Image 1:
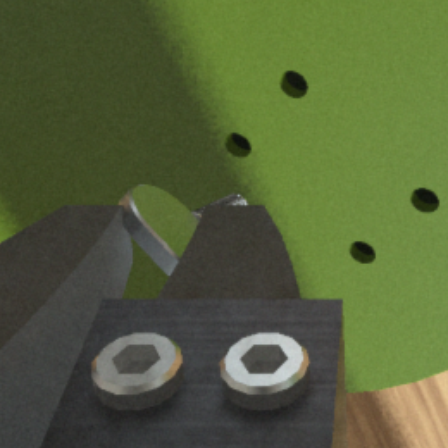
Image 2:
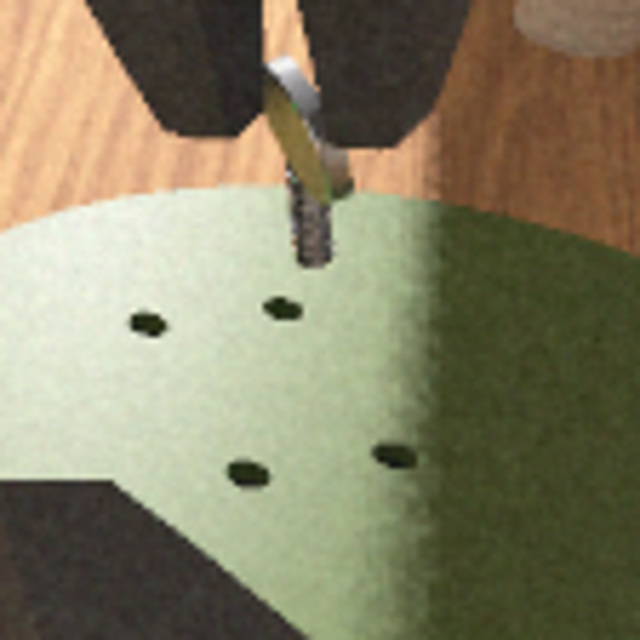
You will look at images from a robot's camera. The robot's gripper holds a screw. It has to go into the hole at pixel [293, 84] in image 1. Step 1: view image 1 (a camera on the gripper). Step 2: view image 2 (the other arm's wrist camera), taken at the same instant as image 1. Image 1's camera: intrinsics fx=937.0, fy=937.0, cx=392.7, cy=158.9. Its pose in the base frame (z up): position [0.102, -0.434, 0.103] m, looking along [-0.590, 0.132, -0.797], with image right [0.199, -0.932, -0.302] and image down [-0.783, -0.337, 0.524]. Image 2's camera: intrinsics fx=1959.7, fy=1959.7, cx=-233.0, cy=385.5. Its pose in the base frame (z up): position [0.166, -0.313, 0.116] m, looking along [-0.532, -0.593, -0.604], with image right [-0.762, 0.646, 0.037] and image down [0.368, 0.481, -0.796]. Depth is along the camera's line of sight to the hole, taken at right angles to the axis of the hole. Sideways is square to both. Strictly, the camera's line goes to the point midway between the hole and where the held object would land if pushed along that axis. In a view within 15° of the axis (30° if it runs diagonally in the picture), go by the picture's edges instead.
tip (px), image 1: [235, 207]
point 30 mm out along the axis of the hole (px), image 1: [202, 192]
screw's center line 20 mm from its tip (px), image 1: [170, 239]
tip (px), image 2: [313, 254]
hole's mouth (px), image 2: [247, 474]
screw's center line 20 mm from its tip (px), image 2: [302, 121]
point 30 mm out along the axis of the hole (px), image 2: [306, 231]
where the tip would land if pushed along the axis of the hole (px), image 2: [267, 440]
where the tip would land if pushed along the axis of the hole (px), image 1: [301, 122]
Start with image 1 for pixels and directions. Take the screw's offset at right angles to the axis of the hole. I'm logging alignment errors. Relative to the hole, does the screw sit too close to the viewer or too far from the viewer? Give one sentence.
It sits too far from the viewer.
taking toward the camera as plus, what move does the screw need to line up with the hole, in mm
+4.8 mm
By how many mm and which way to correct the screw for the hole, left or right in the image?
4.6 mm left
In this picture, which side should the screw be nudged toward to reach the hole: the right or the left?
It should be nudged toward the left.
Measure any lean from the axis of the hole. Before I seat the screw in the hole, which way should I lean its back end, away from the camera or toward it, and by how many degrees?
Away from the camera, by 23 degrees.
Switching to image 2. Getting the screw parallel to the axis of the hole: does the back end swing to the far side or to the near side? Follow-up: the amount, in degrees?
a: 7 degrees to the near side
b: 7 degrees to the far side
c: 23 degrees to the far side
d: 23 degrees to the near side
c
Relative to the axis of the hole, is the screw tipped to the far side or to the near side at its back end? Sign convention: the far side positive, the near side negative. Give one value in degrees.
-23
